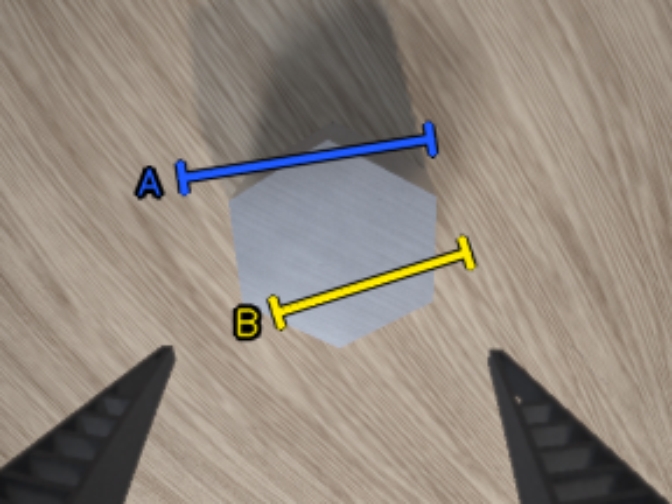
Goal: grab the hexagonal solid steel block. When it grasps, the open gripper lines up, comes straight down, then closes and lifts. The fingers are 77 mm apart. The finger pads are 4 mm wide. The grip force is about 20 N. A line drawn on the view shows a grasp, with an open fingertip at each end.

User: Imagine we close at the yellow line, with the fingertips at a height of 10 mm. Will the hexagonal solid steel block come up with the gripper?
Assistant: No
